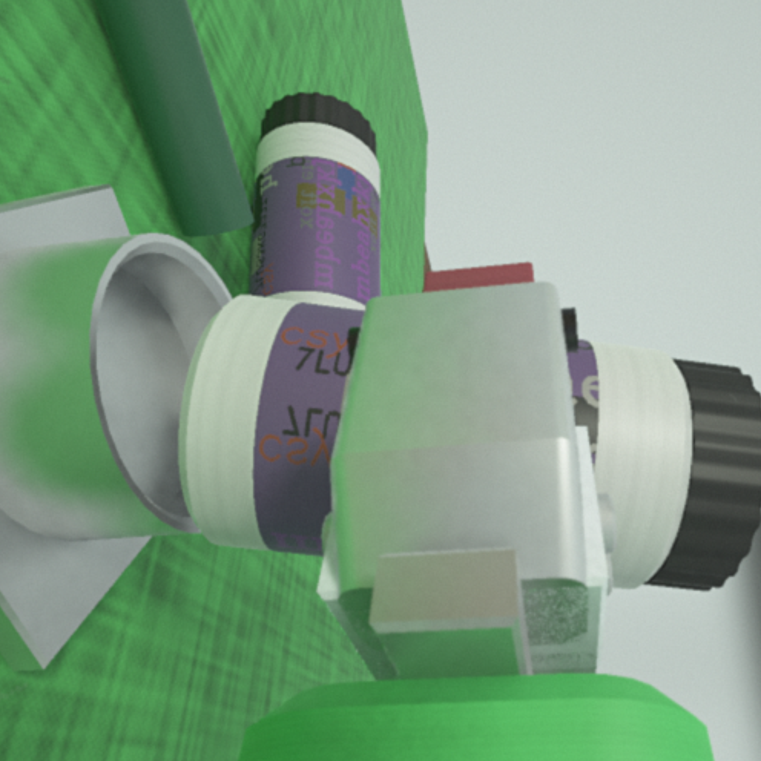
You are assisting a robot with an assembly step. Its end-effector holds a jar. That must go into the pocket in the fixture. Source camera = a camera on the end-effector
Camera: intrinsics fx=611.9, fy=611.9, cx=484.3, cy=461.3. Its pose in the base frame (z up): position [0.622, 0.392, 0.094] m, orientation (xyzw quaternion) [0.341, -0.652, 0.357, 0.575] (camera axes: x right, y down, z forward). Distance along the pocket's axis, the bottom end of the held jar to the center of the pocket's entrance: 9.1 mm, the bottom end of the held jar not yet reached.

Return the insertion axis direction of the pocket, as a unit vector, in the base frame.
[0.00, 0.00, -1.00]
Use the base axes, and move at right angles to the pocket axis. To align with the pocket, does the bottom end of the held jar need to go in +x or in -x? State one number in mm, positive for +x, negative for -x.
3
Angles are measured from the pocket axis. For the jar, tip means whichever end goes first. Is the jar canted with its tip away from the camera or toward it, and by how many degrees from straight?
Tip toward the camera, 6.8°
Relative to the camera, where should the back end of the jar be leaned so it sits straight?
Toward the camera
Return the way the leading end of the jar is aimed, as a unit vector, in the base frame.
[0.24, 0.03, -0.97]
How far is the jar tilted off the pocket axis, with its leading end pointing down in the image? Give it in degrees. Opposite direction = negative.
-12.0
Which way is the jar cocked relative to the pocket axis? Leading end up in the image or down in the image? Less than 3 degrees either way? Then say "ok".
Up
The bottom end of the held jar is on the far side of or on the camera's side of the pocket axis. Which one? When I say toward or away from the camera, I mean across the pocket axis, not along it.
Camera's side
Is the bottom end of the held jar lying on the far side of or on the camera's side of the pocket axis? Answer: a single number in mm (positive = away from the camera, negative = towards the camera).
-7
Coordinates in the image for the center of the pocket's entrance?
(195, 387)
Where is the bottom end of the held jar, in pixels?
(229, 420)
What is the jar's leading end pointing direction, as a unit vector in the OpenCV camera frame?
[-0.99, -0.12, -0.06]
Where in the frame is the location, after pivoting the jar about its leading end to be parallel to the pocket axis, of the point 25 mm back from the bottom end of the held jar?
(366, 408)
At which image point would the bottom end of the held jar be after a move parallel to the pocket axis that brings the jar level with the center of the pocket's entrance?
(180, 424)
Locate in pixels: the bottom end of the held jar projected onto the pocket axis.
(241, 383)
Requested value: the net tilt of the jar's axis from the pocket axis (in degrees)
13.8
